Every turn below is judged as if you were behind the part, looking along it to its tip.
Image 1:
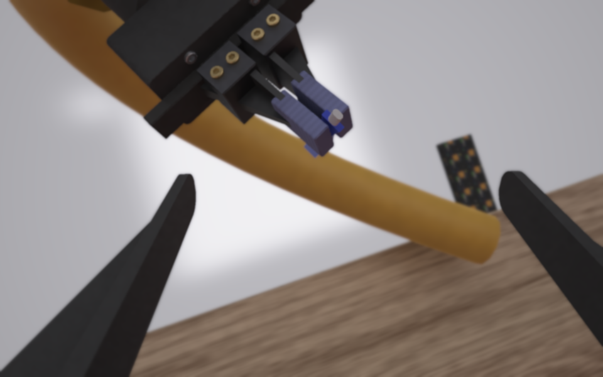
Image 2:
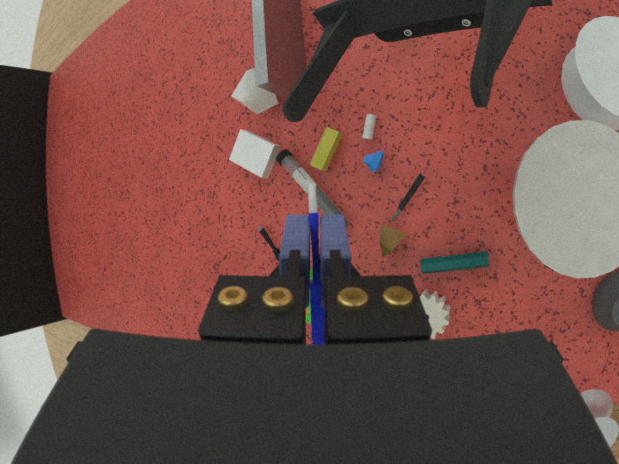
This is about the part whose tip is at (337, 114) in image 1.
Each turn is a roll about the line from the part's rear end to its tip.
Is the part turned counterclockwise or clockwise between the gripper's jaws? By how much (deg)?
0°

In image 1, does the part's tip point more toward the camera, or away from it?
toward
